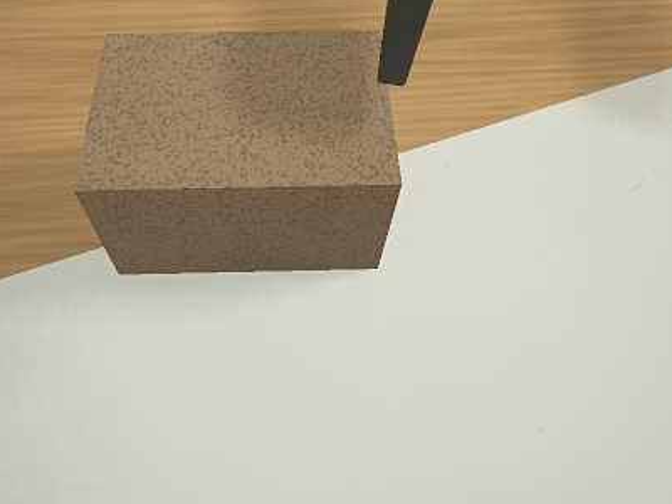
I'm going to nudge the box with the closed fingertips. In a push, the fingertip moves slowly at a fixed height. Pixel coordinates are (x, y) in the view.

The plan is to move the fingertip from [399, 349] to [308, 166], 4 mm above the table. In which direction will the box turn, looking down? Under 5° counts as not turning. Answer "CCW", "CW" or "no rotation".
CCW
